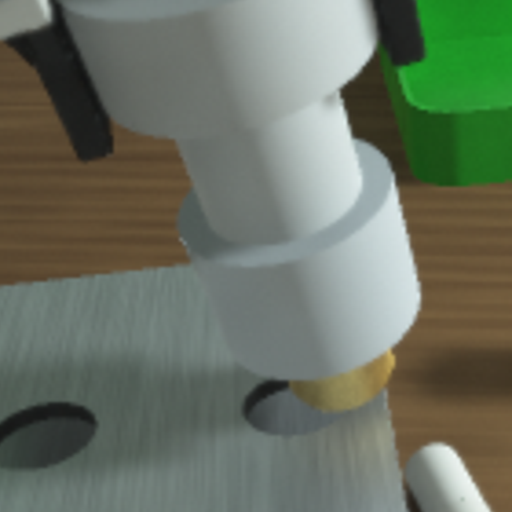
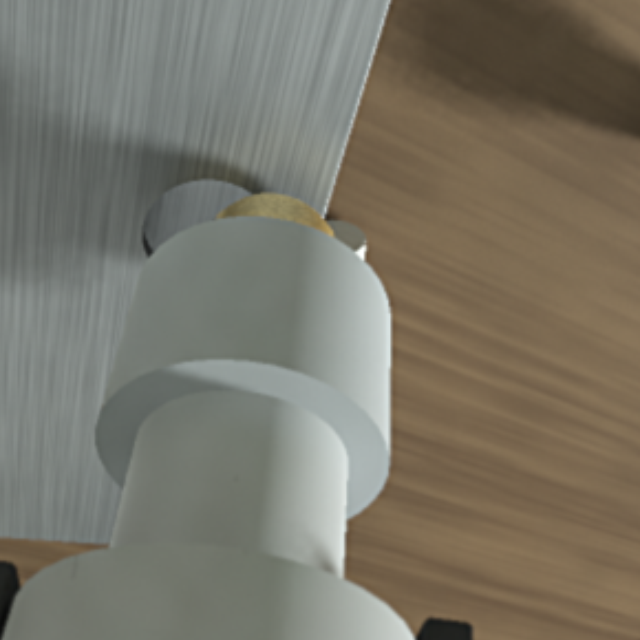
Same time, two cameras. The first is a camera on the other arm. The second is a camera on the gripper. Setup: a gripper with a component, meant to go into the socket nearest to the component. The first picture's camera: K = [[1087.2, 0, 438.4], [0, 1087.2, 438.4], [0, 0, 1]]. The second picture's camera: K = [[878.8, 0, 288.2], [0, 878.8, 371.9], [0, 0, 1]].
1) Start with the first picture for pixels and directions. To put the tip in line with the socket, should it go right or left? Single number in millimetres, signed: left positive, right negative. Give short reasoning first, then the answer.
Tip at (343,377), socket at (296,402)
Gap along the axis ≈ 3.1 mm
Pushed straight in, it lands at (344,388)
Its miss has a component of 50.4 px right
Scale that way ≈ 4.14 px/mm
Offset = 50.4 / 4.14 = 12.2 mm
=> 12.2

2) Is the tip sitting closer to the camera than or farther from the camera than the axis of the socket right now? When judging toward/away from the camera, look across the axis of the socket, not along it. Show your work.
The first picture: tip at (343,377), socket at (296,402)
The second picture: tip at (272,240), socket at (208,237)
Let g be the gap along the axis, d the offset away from the first picture's camera, and s the offset to the right in the first picture
s ≈ 12.2 mm
In the first picture it looks 4.2 mm out along the axis: 0.81 g + 0.59 d - 0.02 s = 4.2
In the second picture it looks 0.9 mm out along the axis: 0.56 g - 0.81 d + 0.14 s = 0.9
Solving: g = 3.2 mm, d = 3.2 mm
=> farther

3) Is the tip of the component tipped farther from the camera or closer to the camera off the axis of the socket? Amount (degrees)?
farther, 7 degrees

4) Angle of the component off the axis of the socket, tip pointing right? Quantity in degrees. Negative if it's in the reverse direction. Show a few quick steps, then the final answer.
Tip at (343,377)
50 mm back along its center line: (287,207)
If it were straight, that would be at (318,187)
The difference has a component of 33.8 px left
At about 4.74 px/mm, that's 33.8 / 4.74 = 7.1 mm
Its back end leans asin(7.1 / 50) = 8° that way, so its tip points right
=> 8

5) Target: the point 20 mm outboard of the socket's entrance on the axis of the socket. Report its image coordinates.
(284,333)

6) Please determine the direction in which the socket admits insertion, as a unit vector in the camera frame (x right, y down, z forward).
[0.05, 0.78, 0.62]

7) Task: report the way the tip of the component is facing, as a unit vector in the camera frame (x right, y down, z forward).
[0.17, 0.67, 0.72]

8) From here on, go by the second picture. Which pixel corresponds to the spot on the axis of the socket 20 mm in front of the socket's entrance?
(210,300)

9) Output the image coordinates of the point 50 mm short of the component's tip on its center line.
(243,444)

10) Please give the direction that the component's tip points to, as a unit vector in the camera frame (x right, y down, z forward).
[0.08, -0.74, 0.66]

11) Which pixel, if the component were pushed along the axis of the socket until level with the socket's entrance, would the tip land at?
(271,231)
